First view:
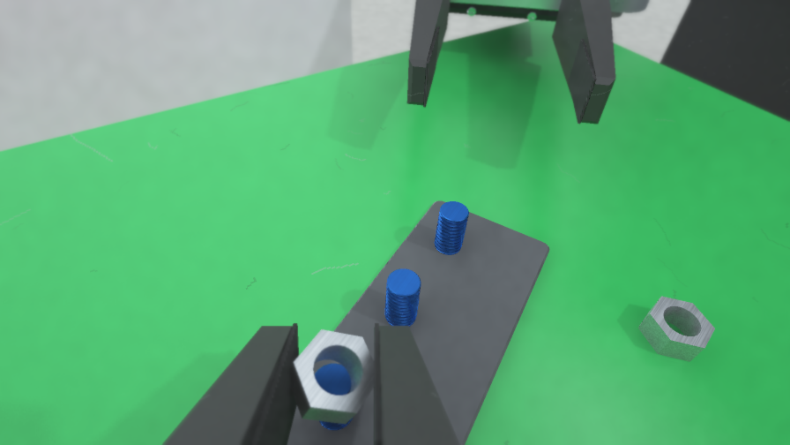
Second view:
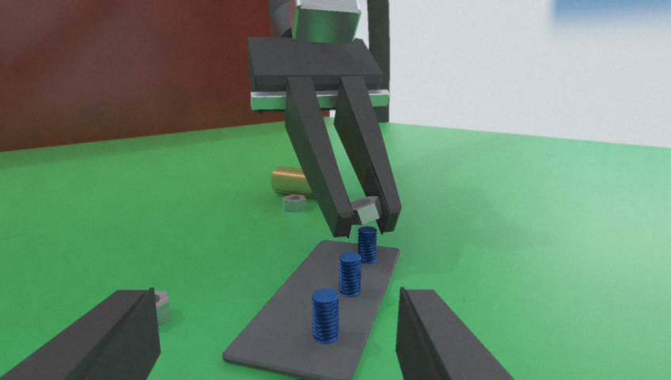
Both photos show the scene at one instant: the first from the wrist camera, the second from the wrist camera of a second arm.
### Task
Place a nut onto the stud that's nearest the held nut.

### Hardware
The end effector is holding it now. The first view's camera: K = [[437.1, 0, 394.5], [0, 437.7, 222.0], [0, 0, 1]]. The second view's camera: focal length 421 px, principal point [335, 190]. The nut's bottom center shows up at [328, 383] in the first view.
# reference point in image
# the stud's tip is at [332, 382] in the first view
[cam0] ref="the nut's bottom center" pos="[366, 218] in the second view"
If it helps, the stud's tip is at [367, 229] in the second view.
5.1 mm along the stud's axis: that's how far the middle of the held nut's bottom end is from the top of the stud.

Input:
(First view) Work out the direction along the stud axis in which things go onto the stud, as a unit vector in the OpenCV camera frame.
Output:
[-0.04, 0.70, 0.71]
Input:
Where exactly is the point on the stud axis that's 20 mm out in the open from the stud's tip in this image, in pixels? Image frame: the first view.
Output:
[326, 337]
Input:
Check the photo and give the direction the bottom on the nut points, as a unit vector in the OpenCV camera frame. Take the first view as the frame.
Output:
[-0.36, 0.60, 0.72]
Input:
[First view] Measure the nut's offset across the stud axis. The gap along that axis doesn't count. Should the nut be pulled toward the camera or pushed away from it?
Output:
pushed
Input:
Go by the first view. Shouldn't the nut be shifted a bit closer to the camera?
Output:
No
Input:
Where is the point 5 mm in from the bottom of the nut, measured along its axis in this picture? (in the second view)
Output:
[363, 209]
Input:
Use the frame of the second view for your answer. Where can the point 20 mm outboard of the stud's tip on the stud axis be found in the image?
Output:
[368, 191]
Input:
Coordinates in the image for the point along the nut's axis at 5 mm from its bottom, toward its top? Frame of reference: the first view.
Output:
[334, 375]
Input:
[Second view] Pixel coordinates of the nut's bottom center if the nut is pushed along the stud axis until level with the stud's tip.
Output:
[366, 227]
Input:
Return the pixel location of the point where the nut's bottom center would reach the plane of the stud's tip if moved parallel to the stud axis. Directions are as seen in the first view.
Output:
[329, 393]
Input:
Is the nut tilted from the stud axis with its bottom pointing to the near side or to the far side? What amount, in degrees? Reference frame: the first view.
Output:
9 deg to the far side
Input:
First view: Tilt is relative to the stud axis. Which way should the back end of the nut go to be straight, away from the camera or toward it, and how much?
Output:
Away from the camera, 9 degrees.
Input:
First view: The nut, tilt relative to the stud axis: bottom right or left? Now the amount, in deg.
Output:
17 deg left
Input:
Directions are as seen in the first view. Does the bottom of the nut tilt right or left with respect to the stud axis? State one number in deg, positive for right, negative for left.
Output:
-17
